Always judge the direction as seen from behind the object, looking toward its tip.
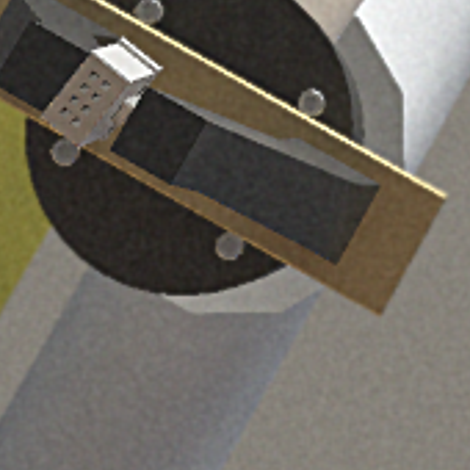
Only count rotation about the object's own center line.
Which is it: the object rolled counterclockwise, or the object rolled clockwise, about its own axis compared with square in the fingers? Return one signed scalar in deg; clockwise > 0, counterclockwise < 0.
-9

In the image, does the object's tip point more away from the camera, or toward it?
Toward
